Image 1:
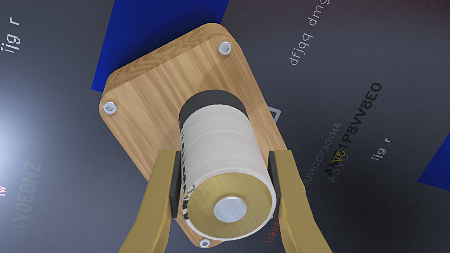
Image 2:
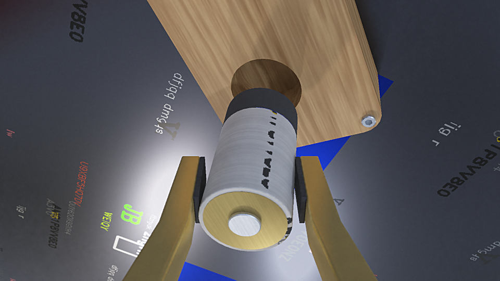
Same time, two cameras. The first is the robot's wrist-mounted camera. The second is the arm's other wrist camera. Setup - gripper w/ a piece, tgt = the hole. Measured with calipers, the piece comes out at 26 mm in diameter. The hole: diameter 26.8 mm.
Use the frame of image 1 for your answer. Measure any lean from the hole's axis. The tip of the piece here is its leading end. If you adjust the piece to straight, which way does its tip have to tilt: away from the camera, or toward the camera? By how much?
Away from the camera, 2.4 degrees

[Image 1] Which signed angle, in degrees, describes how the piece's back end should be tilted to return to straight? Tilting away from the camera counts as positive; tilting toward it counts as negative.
-2.4°

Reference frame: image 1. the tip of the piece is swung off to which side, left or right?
right

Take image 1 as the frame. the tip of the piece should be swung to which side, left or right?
left

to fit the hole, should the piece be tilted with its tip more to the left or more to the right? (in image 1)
left

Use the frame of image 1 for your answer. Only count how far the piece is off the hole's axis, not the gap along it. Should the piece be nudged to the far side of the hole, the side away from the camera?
Yes
